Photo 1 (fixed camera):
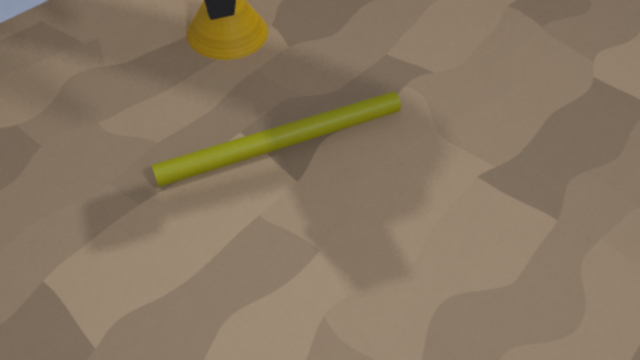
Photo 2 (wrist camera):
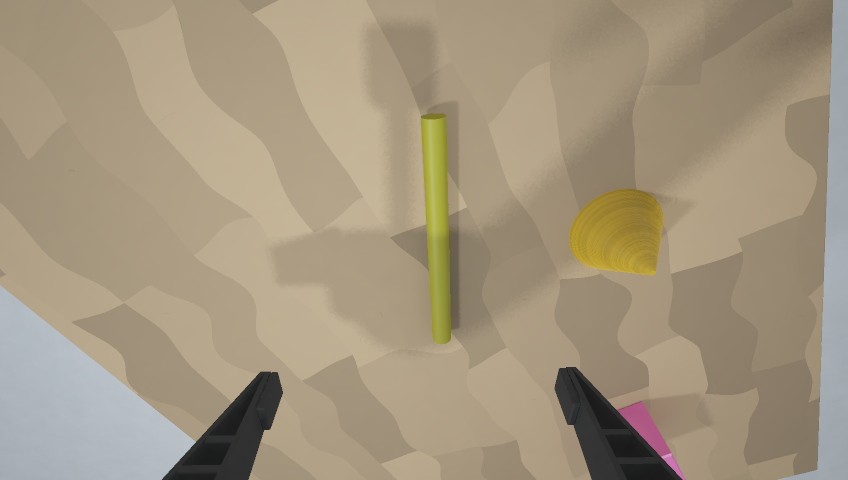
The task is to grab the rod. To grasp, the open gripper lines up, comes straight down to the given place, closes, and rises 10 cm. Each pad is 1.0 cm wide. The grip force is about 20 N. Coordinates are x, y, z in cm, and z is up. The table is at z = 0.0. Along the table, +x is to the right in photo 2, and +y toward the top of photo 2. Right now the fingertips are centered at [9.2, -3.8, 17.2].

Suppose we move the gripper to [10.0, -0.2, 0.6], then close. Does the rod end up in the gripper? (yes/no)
yes
